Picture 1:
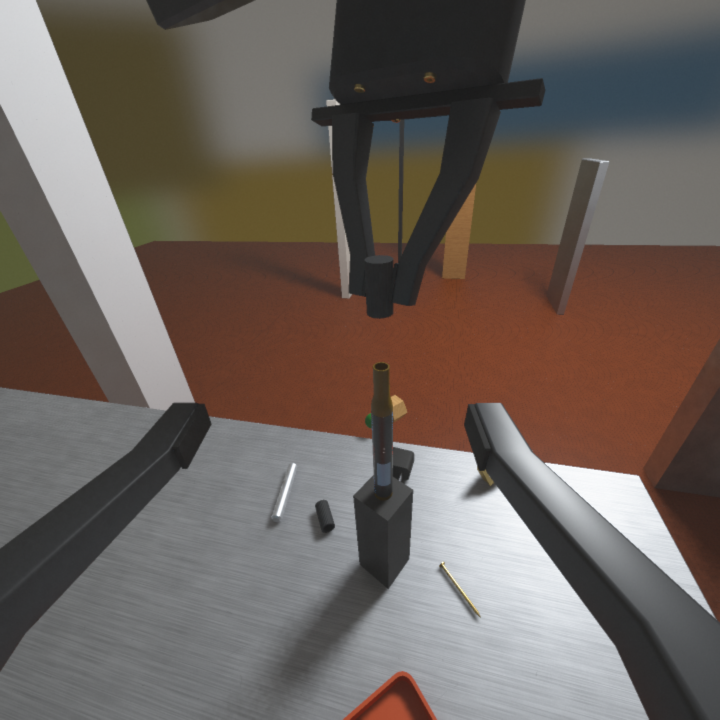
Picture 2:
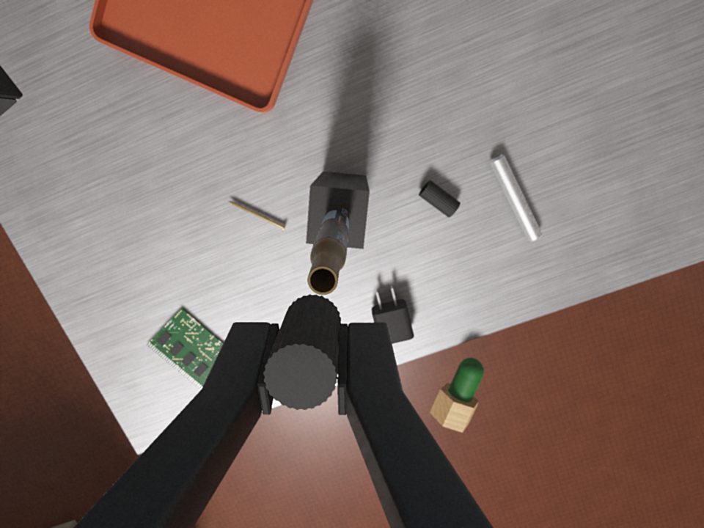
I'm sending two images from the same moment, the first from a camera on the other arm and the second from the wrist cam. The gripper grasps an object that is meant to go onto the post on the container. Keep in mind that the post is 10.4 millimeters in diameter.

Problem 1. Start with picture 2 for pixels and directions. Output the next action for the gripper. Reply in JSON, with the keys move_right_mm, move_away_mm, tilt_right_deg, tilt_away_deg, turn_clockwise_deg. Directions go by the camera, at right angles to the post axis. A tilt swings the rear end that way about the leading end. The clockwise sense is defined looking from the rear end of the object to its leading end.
{"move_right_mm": 0.1, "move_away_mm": 0.3, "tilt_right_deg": 0, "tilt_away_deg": 0, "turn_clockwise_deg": 0}
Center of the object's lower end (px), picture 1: (380, 313)
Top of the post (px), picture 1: (381, 366)
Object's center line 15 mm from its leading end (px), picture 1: (379, 287)
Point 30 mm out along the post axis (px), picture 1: (380, 322)
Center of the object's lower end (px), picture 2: (313, 320)
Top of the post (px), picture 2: (322, 280)
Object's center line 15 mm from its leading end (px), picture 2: (307, 345)
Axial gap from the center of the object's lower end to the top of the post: 36 mm
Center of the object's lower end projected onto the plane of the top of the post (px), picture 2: (322, 279)
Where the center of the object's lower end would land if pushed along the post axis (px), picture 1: (380, 366)
